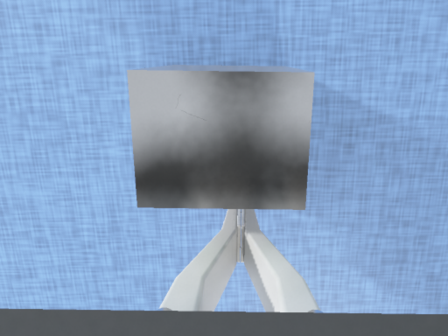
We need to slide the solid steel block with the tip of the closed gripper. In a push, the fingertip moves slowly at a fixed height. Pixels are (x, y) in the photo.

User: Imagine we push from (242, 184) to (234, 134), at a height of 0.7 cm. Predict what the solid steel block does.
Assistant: It slides along with almost no turn.
